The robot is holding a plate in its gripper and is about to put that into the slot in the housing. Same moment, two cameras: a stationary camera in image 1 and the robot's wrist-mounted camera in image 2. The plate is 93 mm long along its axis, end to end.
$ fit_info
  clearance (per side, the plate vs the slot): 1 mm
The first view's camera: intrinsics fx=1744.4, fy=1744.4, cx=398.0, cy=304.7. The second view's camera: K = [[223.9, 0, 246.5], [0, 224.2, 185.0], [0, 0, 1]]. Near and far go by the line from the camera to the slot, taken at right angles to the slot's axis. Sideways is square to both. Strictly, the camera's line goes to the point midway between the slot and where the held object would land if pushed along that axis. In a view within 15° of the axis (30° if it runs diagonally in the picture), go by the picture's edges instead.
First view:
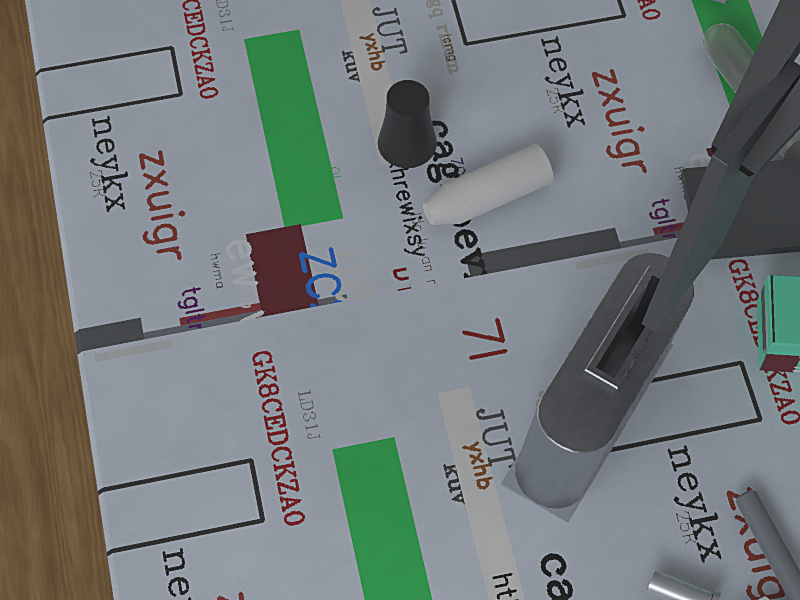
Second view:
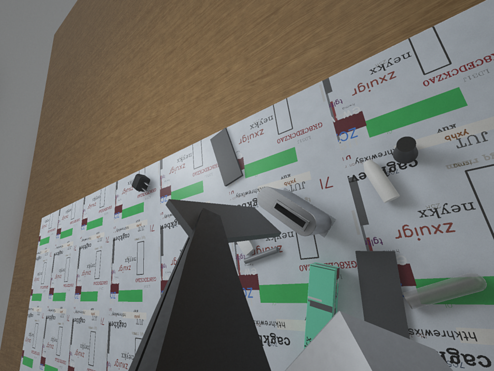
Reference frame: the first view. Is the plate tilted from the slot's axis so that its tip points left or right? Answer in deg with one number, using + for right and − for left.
1.0
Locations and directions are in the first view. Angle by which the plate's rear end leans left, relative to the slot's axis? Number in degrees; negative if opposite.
1.0
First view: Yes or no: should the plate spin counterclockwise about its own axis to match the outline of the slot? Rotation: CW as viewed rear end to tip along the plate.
Yes
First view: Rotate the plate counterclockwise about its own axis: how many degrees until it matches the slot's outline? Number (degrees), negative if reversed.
6.0
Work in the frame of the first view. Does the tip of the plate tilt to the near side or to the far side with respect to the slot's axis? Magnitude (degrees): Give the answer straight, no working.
0.6 degrees to the near side
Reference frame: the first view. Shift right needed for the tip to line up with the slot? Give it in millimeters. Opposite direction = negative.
-8
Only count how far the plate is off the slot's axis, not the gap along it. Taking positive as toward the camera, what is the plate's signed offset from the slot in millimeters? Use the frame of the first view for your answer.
+1 mm
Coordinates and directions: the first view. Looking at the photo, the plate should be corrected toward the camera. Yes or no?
No
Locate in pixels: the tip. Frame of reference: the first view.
(681, 284)
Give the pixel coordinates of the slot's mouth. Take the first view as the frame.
(633, 325)
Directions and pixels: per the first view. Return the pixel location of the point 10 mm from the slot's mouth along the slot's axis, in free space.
(639, 312)
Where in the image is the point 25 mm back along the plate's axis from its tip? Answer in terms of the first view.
(699, 244)
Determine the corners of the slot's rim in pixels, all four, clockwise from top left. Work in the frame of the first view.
(652, 274), (670, 284), (614, 378), (595, 367)
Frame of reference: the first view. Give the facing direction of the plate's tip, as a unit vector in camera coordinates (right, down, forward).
[-0.05, 0.43, 0.90]
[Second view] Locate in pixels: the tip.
(266, 221)
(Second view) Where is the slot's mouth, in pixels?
(289, 214)
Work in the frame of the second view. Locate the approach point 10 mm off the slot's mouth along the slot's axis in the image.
(284, 214)
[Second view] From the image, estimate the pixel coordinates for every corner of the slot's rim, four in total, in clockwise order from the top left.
(276, 202), (306, 222), (302, 227), (273, 207)
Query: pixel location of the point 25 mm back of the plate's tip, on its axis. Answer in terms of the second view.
(250, 221)
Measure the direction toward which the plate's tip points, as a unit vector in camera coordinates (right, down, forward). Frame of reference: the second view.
[0.57, 0.13, 0.81]
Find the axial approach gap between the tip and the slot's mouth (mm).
39
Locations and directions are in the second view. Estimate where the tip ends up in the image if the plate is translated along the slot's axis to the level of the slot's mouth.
(285, 220)
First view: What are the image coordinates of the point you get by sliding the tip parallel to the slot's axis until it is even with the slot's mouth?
(654, 338)
